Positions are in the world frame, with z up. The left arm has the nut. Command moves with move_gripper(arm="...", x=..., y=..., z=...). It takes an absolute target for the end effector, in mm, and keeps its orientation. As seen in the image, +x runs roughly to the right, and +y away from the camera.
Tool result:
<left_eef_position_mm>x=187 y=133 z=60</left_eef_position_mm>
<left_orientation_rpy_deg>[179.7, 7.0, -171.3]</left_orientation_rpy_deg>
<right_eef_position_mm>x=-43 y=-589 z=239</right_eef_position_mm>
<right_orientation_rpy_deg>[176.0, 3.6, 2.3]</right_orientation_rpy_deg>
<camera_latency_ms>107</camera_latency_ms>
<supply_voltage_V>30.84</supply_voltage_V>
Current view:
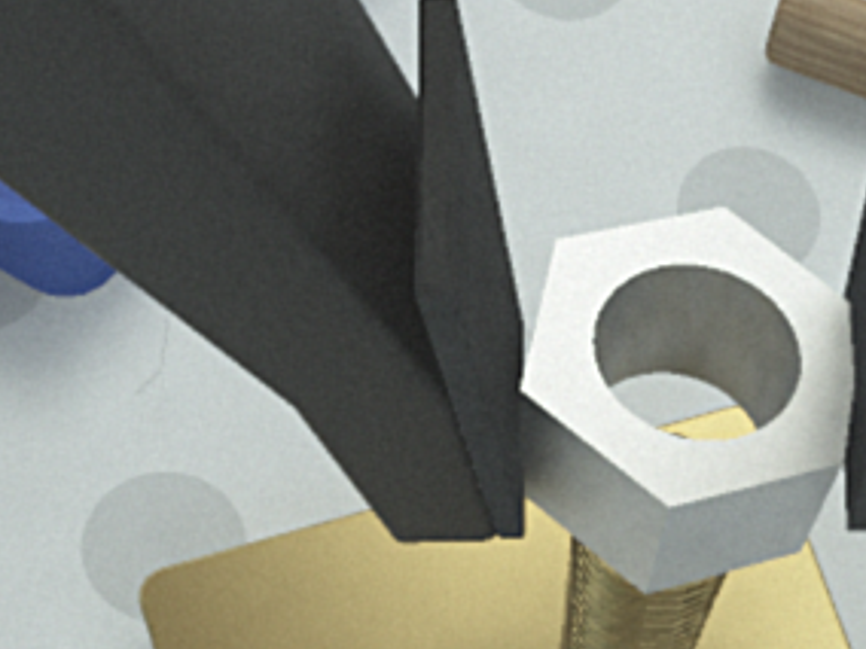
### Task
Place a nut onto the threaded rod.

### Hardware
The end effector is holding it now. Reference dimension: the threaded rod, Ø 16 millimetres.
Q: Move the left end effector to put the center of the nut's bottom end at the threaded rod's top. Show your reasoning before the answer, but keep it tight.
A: Now at x=187 y=133 z=60
Move by x=0 y=-4 z=-2
x: 187 + 0 = 187
y: 133 - 4 = 129
z: 60 - 2 = 58
Answer: move_gripper(arm="left", x=187, y=129, z=58)
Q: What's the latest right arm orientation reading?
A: [176.0, 3.6, 2.3]
